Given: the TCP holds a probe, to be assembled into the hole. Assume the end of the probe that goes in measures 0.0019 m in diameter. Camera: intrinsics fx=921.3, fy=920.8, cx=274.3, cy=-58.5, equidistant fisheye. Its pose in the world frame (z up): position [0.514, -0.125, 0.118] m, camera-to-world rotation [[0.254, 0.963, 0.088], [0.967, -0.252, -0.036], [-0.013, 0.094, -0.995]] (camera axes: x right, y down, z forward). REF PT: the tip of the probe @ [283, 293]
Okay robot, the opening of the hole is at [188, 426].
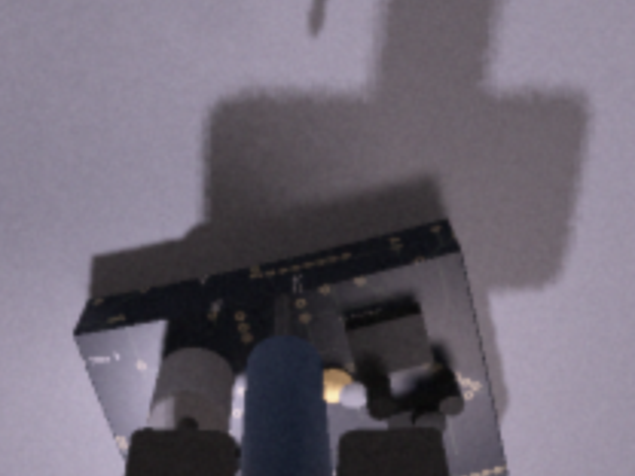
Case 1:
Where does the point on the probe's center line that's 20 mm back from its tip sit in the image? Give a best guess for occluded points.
[284, 389]
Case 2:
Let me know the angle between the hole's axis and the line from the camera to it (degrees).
36°
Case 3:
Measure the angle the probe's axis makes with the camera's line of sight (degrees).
25°
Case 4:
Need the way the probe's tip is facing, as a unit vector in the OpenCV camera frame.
[0.00, -0.05, 1.00]
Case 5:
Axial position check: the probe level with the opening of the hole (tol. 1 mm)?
no
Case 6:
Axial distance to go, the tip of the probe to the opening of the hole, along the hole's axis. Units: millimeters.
8.8 mm
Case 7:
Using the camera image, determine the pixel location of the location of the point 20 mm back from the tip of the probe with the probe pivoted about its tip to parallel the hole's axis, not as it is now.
[282, 398]
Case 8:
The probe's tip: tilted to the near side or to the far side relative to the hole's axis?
far side
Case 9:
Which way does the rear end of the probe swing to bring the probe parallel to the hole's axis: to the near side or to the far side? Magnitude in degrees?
far side, 3°
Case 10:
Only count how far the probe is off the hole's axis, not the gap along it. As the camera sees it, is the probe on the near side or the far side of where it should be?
the near side
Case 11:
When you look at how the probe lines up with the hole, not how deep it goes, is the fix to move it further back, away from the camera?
Yes
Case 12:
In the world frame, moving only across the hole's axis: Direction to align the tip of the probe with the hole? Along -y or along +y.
-y
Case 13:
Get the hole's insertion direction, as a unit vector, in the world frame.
[0.00, 0.00, -1.00]
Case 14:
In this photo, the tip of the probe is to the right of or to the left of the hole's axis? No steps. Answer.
right
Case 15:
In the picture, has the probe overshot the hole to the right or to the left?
It has overshot to the right.
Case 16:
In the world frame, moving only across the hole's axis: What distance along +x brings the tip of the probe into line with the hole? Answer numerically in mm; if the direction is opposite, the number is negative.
20.1
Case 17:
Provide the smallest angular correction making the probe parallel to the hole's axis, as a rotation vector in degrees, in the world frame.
[1, 2, 0]
